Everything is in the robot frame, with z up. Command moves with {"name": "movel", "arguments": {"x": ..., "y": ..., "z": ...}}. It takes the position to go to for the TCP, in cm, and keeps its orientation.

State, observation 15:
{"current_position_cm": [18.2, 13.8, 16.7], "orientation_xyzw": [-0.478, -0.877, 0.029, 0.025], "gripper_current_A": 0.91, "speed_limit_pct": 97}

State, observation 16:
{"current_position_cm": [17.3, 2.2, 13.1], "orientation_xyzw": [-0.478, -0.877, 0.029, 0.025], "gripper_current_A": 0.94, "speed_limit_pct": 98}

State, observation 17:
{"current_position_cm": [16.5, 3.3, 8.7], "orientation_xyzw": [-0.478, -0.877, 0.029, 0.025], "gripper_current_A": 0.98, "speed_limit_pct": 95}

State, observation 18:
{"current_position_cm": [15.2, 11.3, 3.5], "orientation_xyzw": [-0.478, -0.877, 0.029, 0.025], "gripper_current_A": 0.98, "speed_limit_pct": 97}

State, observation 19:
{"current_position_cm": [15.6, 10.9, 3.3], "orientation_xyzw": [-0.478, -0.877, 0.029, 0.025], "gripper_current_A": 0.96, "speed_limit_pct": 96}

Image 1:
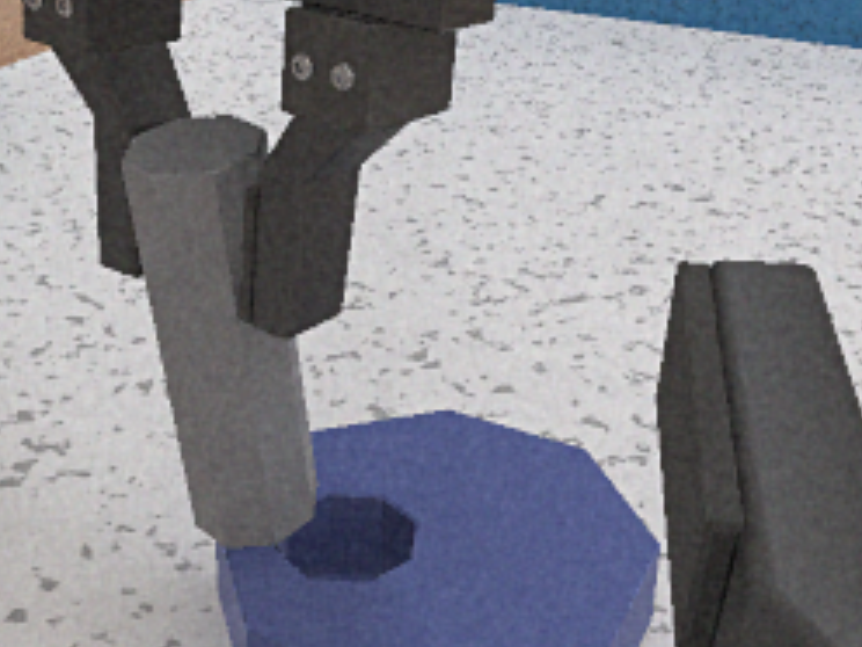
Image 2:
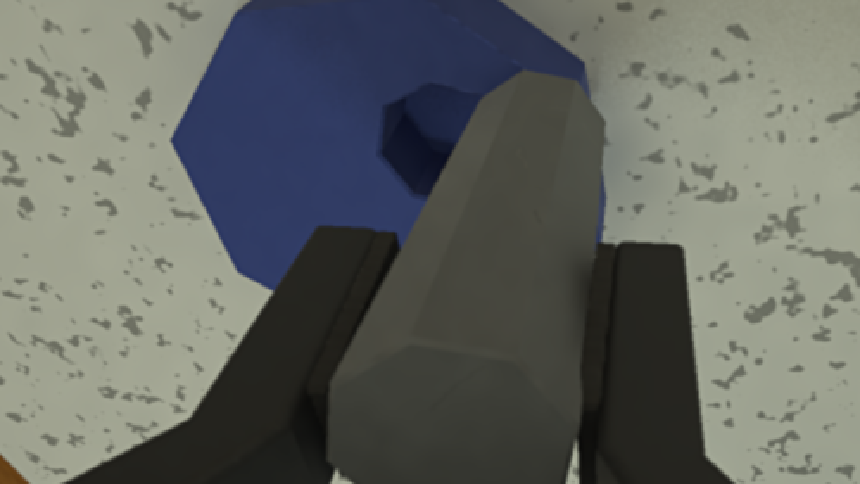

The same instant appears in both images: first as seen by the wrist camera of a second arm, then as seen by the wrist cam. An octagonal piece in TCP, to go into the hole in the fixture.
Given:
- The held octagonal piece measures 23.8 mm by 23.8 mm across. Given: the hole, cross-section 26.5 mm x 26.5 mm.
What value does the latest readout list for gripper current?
0.96 A
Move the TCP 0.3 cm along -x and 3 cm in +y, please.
{"name": "movel", "arguments": {"x": 15.3, "y": 13.9, "z": 3.3}}
